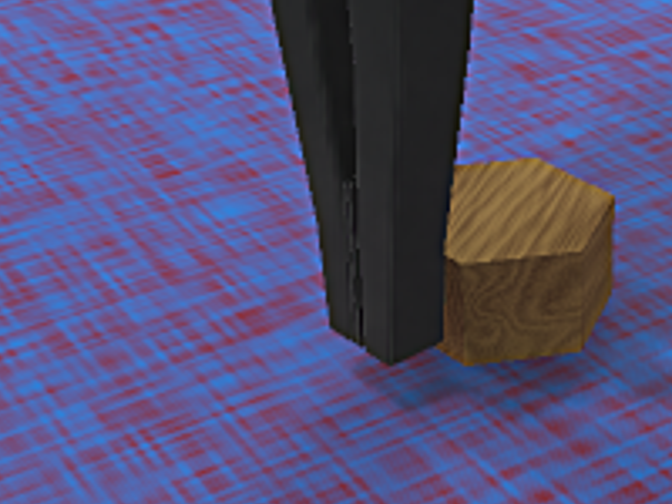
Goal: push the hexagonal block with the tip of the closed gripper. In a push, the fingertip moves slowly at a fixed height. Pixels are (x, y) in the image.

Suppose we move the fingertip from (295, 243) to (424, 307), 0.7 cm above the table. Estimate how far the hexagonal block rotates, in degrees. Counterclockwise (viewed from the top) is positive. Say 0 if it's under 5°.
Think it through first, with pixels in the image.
In the image, it goes mostly right.
The center of mass is at (502, 257). Projected to the push's height, it's at (502, 280).
The push's line passes below the center of mass.
Pushing right, below the center of mass, turns it counterclockwise.
Answer: 38
